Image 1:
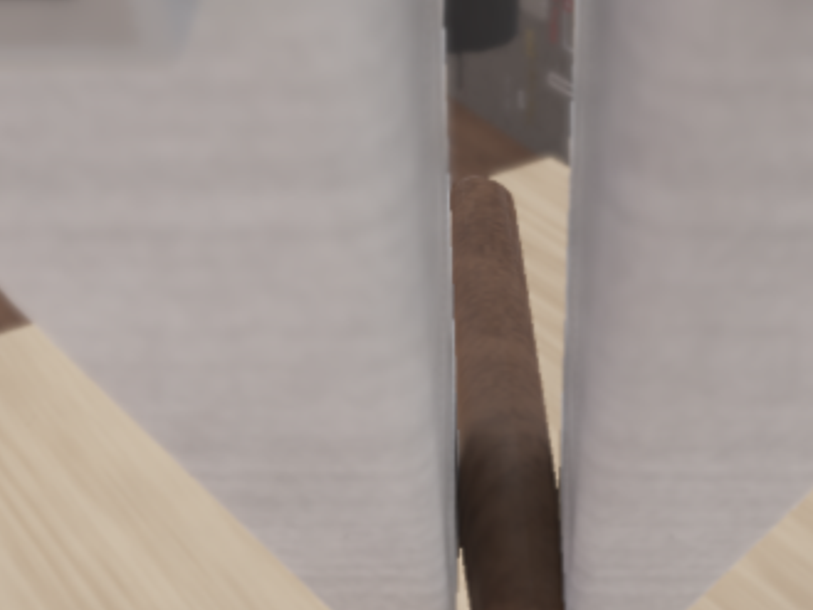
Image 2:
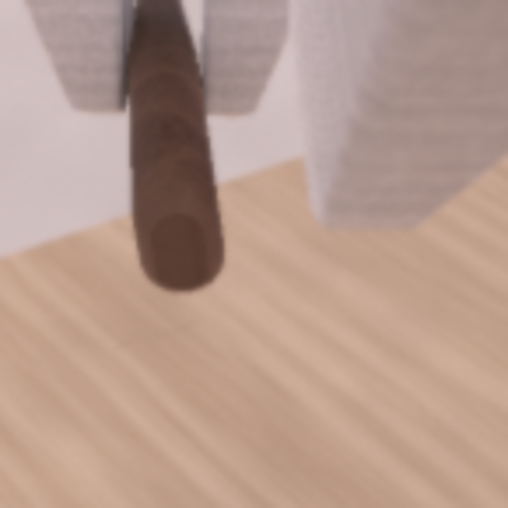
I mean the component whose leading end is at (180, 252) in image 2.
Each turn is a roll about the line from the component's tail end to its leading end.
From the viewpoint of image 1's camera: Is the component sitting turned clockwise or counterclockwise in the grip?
clockwise

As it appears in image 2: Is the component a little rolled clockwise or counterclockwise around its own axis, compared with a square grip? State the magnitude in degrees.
counterclockwise, 9 deg
